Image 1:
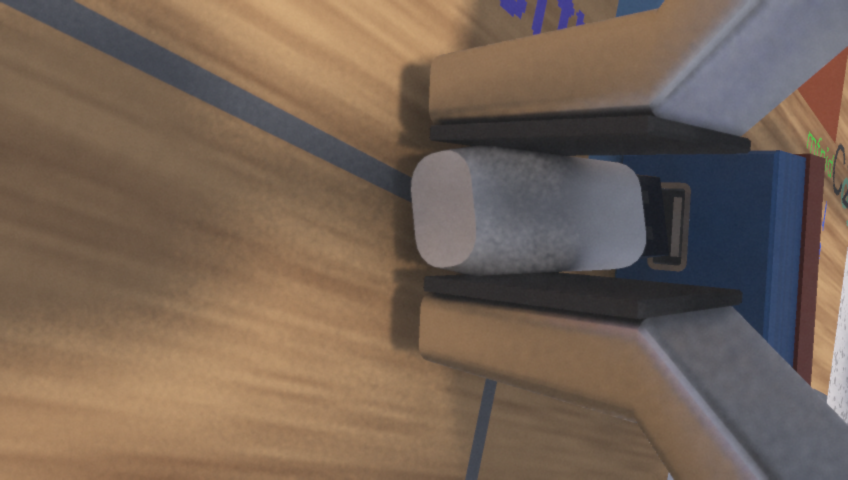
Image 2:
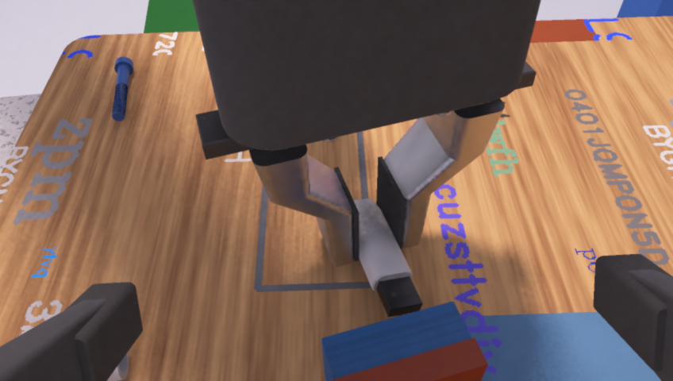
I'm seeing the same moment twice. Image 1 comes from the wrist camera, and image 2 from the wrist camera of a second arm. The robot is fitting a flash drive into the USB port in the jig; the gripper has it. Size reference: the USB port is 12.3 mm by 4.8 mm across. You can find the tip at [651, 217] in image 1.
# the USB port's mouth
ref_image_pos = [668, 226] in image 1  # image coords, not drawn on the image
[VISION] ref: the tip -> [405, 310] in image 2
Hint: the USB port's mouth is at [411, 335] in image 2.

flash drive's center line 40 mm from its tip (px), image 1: [492, 211]
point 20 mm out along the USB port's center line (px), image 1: [610, 223]
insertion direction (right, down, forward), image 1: [0.64, 0.01, 0.76]
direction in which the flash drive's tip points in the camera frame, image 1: [0.67, 0.00, 0.74]
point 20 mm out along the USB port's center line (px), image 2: [390, 285]
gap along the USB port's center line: 8.6 mm
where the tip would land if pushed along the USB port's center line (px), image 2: [415, 333]
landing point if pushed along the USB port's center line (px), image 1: [675, 219]
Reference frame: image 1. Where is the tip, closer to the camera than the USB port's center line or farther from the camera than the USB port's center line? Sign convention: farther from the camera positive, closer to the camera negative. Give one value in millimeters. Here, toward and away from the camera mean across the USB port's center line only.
-1.0
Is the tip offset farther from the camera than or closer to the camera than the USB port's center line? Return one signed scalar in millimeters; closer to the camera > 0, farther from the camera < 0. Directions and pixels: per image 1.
+1.0
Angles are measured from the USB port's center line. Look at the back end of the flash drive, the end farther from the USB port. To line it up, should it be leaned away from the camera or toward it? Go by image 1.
Toward it
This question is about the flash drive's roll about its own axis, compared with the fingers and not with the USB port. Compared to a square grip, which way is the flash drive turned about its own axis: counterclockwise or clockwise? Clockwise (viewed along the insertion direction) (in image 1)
counterclockwise
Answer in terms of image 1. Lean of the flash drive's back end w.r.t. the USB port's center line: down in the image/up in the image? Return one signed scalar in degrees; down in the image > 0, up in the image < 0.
+0.9
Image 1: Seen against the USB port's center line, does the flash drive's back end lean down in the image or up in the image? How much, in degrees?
down, 0.9°
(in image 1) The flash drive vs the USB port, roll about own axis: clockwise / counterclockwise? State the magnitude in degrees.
counterclockwise, 10.4°
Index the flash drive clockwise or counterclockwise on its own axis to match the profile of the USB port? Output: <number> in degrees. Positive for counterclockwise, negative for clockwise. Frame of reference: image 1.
-10.4
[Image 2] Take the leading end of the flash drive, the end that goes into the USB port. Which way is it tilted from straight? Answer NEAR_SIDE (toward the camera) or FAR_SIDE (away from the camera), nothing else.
NEAR_SIDE
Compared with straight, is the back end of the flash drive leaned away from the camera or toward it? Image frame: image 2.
Away from the camera
